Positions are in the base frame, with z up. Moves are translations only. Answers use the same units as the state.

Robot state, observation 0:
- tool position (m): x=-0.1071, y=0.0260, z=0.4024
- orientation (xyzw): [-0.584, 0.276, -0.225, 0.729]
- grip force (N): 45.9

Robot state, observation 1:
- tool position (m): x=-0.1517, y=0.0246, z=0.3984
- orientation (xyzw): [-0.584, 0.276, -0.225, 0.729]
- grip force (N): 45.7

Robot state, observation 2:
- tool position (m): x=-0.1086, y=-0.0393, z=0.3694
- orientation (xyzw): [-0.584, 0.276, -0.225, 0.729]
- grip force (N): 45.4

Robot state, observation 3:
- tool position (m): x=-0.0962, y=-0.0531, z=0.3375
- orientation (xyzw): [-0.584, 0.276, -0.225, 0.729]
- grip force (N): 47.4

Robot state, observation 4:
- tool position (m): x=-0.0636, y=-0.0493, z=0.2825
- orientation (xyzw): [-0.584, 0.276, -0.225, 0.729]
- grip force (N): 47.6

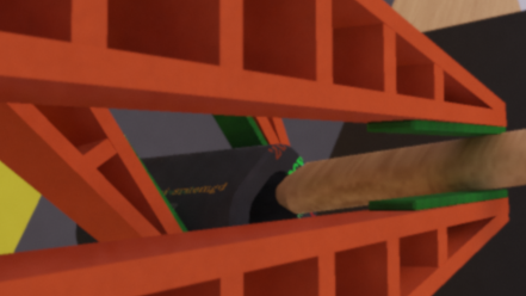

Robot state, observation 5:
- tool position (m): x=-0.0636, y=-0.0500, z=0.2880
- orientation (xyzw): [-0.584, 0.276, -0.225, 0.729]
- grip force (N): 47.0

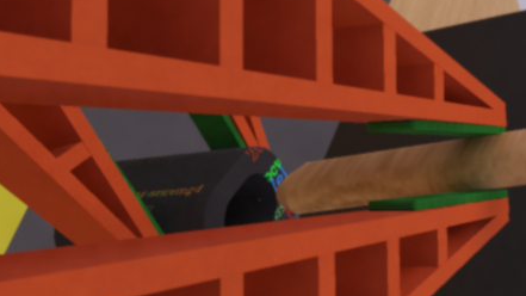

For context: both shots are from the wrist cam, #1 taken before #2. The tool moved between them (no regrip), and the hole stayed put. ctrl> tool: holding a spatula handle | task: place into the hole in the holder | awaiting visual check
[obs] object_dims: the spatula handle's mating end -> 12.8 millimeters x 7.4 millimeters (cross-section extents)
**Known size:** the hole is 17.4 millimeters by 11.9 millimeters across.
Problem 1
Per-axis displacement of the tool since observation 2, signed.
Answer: x=0.0450, y=-0.0107, z=-0.0814

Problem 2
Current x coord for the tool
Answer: -0.0636 m
